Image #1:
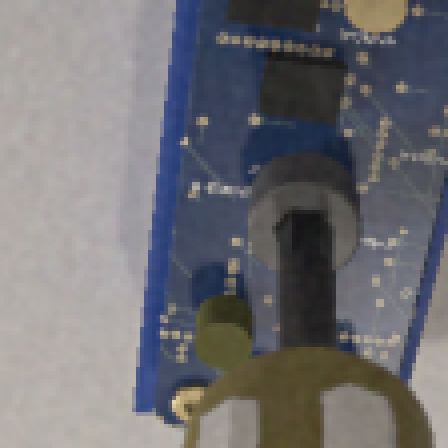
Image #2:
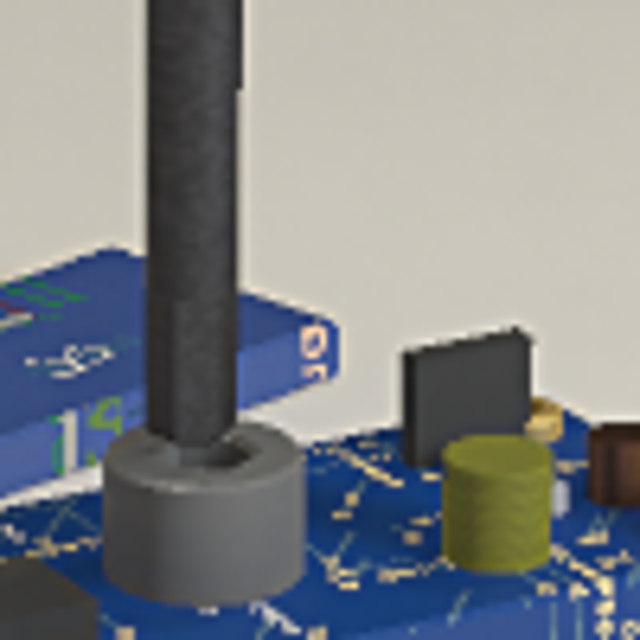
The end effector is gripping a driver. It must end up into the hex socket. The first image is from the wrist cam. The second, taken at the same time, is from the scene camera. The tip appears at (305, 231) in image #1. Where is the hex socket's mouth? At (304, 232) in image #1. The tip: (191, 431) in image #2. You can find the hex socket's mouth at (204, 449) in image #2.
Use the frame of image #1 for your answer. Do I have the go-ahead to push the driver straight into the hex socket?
Not yet. Roll the driver 10° clockwise, as seen from its back end. Move the driver 1.0 mm further from the camera. Then push it straight in.
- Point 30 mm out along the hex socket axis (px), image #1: (306, 376)
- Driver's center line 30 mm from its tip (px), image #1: (308, 376)
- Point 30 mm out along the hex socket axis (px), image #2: (207, 4)
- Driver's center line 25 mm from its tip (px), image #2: (193, 60)
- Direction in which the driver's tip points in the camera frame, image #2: [0.03, 0.91, 0.41]
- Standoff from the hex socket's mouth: 1.5 mm
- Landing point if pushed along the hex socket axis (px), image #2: (191, 452)
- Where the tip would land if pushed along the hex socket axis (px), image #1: (305, 225)
